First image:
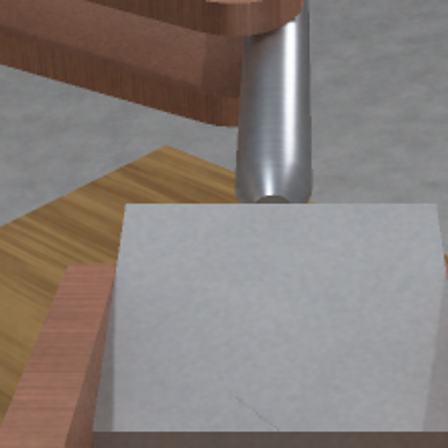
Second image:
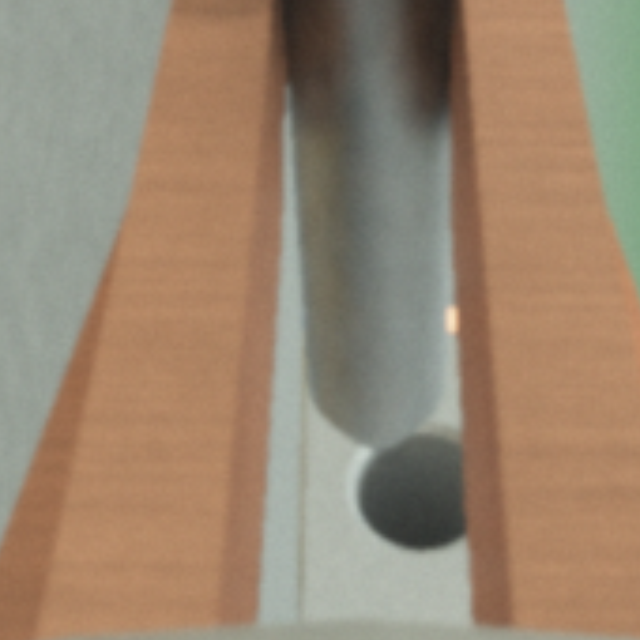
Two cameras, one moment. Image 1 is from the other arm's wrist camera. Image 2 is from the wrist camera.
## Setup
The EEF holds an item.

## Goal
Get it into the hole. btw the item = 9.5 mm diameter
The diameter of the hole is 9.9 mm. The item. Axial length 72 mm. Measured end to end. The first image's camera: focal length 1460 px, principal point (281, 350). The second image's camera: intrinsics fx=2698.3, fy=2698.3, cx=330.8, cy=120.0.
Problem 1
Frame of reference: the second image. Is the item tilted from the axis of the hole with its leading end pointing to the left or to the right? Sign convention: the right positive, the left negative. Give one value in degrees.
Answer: 1
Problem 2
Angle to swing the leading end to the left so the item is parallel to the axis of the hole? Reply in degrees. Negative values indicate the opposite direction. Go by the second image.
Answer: 1
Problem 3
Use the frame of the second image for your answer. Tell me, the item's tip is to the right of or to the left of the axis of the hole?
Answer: Left
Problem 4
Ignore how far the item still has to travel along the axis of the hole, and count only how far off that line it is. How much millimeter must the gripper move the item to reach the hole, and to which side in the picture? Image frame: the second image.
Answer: 3.2 mm to the right
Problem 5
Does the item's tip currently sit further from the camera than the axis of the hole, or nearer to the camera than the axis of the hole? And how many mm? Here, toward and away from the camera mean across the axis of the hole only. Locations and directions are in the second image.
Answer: 3.3 mm nearer
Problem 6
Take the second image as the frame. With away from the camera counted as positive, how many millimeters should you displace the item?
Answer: 3.3 mm
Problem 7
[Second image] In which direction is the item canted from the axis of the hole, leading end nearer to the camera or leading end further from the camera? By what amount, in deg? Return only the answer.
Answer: 0°
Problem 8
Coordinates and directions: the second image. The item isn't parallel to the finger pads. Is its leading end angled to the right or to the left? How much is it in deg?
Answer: 1° right
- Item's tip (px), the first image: (272, 213)
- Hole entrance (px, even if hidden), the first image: (302, 275)
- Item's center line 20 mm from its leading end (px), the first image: (274, 128)
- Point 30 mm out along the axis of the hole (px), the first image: (299, 132)
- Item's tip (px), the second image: (378, 417)
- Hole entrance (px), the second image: (420, 486)
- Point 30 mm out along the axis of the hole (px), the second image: (429, 282)
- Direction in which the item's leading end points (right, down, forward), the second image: [0.03, 0.57, 0.82]
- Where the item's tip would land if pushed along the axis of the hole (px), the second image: (376, 525)
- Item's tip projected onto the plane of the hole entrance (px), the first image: (272, 300)
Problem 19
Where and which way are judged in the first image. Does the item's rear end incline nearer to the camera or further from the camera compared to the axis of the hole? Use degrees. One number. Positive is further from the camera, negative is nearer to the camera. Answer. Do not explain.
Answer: 1
